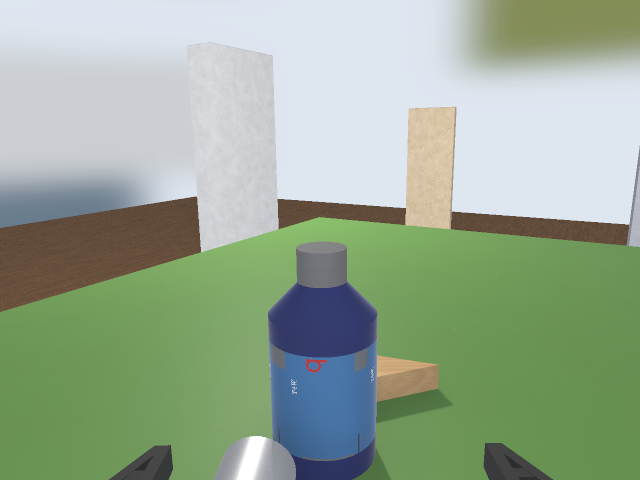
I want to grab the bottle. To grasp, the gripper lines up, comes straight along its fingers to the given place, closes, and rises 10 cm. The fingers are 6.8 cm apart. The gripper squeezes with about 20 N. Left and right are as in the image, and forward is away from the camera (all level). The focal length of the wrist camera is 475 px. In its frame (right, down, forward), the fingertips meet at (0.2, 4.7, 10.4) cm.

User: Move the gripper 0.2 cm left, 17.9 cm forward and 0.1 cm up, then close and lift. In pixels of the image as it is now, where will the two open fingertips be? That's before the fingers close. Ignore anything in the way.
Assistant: (261, 252) and (377, 250)

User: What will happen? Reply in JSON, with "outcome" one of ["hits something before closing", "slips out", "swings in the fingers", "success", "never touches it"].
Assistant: {"outcome": "success"}

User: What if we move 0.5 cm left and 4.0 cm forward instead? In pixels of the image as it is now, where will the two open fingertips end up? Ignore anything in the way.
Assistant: (194, 368) and (421, 366)

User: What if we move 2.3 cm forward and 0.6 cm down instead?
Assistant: (199, 421) and (454, 418)
